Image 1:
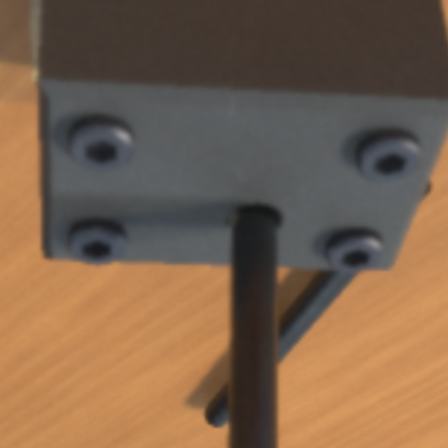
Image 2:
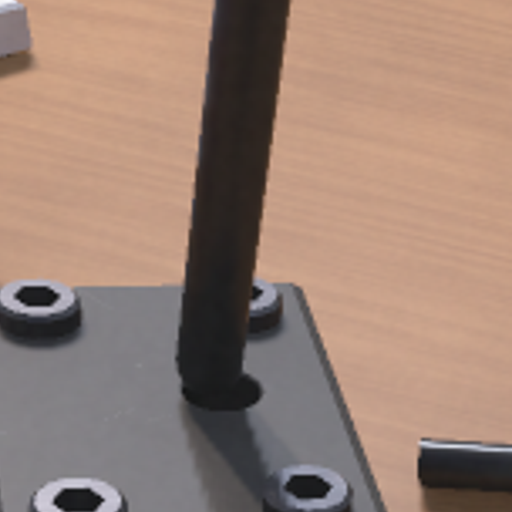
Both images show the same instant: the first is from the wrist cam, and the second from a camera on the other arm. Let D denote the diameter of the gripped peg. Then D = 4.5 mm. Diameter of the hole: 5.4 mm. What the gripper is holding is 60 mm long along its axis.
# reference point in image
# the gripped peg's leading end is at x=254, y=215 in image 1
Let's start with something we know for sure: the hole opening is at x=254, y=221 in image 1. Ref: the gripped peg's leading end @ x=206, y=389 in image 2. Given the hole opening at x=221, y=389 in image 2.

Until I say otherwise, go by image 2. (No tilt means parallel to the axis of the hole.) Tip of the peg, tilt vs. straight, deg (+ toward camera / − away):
-2°
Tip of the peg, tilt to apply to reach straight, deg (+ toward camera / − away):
2°
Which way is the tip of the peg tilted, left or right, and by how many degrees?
Left, 7 degrees
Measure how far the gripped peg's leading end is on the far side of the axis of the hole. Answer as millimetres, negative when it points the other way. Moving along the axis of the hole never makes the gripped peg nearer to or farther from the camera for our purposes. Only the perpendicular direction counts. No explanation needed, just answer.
0
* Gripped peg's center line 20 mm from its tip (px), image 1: x=253, y=405
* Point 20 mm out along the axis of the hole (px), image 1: x=268, y=399
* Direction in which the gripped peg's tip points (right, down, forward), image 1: [0.02, -0.91, 0.42]
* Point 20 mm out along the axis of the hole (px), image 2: x=216, y=122
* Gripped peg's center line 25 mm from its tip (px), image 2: x=245, y=57
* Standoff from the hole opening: 0 mm
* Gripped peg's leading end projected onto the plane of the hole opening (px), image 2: x=206, y=392
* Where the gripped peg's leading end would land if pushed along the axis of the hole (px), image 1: x=254, y=214
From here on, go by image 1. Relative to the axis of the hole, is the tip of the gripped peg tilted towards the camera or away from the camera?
Towards
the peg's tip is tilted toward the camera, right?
yes
